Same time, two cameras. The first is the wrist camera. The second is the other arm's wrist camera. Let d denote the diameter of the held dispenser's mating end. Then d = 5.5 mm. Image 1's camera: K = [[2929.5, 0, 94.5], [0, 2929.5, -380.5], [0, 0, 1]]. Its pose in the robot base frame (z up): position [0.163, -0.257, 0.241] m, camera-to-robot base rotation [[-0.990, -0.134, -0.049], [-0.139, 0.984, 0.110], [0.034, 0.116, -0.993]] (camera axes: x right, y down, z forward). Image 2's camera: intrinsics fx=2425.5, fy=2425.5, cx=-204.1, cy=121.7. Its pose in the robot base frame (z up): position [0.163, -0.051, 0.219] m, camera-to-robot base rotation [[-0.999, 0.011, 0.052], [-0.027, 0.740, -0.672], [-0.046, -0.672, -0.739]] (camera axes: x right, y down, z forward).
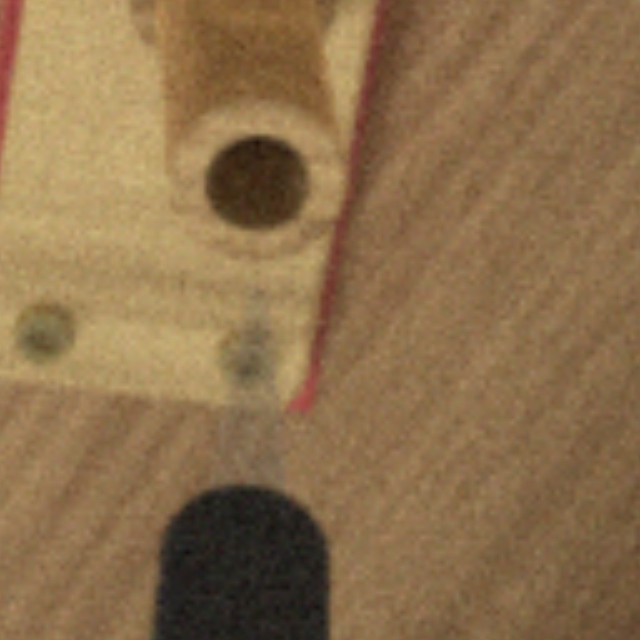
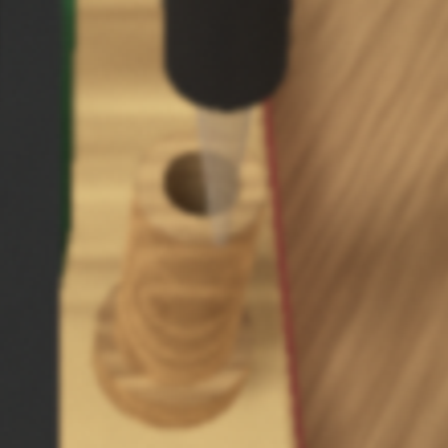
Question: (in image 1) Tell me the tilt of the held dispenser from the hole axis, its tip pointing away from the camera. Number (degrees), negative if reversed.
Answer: 0.7
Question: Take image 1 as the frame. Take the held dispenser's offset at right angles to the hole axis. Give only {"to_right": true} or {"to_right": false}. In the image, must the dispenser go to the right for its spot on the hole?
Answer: {"to_right": true}
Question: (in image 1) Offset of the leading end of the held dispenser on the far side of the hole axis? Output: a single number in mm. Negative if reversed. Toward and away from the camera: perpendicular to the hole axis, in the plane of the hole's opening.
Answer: 7.2
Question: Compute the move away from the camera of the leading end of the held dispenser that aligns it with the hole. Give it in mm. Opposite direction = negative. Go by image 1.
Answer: -7.2
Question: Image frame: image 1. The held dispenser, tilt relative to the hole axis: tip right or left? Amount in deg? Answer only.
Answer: 4.9 degrees right
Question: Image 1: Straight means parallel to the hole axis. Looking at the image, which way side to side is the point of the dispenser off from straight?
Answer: Right
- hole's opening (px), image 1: (258, 183)
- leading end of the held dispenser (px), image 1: (258, 290)
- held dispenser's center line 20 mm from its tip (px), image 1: (250, 454)
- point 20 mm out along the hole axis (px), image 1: (277, 338)
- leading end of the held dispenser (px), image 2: (220, 242)
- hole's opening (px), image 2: (201, 183)
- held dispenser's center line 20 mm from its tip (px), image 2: (223, 128)
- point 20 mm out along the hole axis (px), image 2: (223, 65)
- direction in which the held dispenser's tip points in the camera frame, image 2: [0.14, 0.51, 0.85]
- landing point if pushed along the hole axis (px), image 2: (218, 250)
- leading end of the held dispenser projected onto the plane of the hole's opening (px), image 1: (256, 278)
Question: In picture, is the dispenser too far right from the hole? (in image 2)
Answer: Yes
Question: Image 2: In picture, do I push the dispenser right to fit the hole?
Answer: No
